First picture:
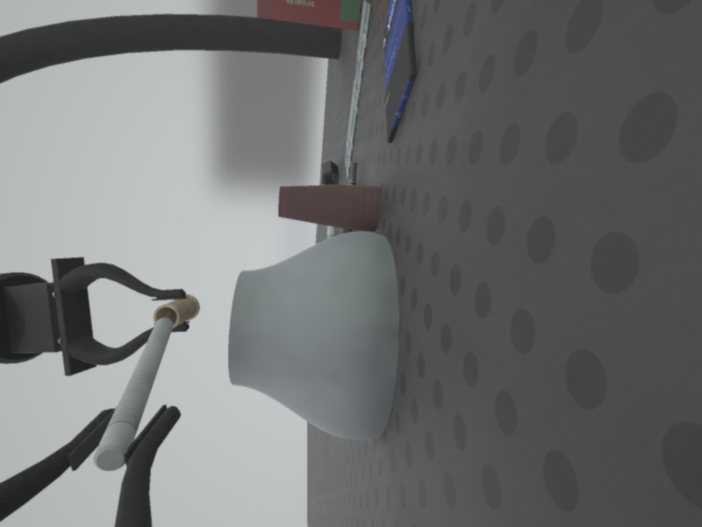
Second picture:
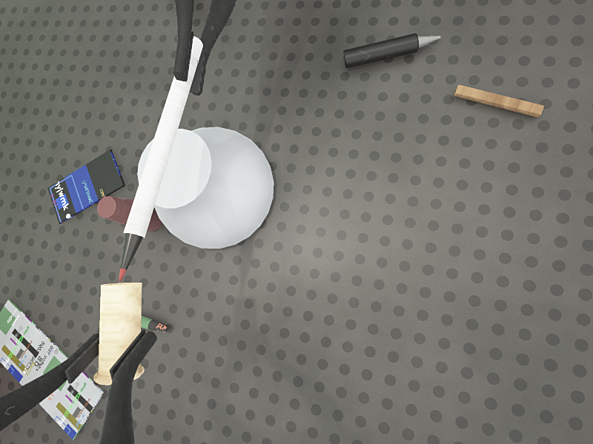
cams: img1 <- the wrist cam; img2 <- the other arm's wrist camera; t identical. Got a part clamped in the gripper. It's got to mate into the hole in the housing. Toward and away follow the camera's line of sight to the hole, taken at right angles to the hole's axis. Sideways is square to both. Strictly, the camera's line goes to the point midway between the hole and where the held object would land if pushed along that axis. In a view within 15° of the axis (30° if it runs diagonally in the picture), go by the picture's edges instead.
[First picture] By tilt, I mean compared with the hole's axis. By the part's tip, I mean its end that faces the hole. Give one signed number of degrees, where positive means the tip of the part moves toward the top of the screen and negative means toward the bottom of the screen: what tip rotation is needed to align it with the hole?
-14
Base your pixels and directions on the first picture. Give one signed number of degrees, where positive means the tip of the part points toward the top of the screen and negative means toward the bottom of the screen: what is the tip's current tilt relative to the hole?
14
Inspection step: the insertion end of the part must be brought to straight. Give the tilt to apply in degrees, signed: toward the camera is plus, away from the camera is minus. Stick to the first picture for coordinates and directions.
7°
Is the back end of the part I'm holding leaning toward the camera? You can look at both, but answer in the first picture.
Yes.
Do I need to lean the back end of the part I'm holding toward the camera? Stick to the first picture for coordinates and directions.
No.
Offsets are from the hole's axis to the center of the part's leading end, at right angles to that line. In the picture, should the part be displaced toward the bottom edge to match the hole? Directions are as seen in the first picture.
Yes
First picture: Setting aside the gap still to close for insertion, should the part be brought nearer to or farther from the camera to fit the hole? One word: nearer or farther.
farther
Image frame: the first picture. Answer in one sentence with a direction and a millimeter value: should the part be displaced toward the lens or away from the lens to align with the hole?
It should be displaced 3.2 mm away from the lens.
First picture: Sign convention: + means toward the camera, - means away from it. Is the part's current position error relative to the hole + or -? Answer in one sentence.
The error is +.
